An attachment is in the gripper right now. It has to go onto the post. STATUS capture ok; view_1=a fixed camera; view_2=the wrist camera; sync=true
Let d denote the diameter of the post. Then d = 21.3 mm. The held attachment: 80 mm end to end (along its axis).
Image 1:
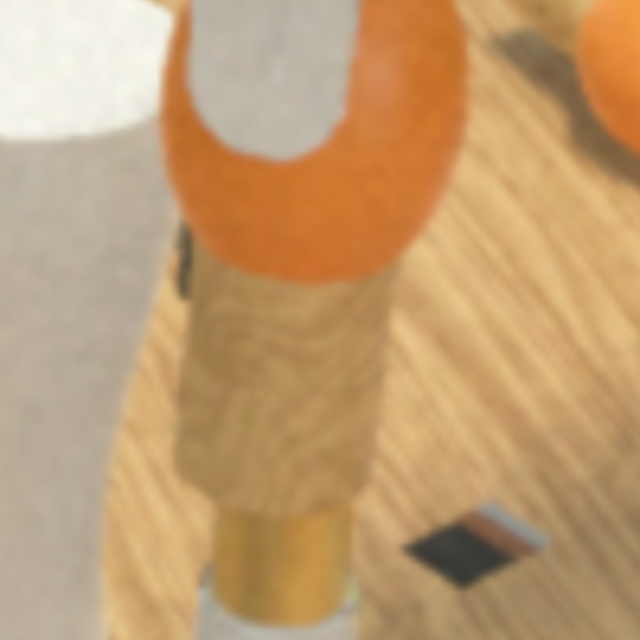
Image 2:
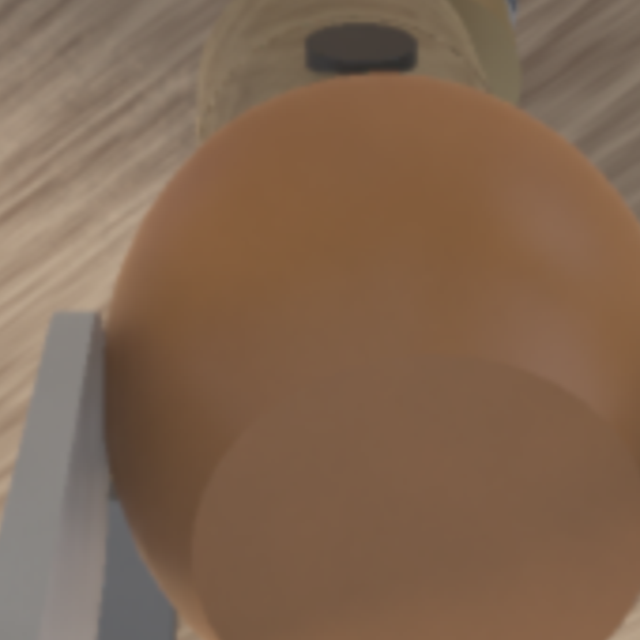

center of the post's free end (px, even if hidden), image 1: [288, 443]
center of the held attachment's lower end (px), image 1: [272, 466]
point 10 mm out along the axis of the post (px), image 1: [292, 386]
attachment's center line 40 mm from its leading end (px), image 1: [299, 220]
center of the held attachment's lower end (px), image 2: [337, 87]
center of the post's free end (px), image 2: [421, 81]
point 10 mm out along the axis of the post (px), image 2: [423, 116]
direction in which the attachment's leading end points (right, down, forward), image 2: [-0.03, -0.43, 0.90]
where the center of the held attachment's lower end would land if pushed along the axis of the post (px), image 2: [337, 82]
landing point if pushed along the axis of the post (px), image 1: [271, 474]
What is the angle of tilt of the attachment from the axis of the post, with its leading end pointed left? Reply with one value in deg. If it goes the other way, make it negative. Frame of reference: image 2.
+5
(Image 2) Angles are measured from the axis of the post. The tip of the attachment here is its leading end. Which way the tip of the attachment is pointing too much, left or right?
It points too much to the left.
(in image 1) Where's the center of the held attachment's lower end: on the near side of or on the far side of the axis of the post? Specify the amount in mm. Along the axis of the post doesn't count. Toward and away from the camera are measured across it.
near side, 9 mm
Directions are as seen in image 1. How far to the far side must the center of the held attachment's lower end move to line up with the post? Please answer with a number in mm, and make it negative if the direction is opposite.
+9
